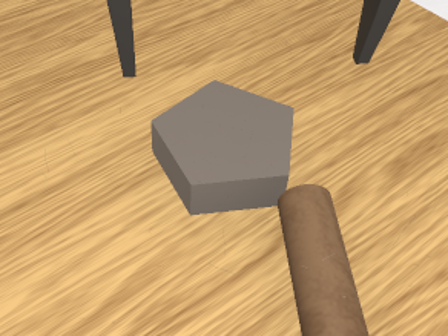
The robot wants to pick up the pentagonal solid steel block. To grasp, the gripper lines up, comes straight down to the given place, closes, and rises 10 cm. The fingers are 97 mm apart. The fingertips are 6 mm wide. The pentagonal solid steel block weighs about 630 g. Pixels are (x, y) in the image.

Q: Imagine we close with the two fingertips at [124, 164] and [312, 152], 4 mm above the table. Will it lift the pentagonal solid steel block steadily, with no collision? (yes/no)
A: yes
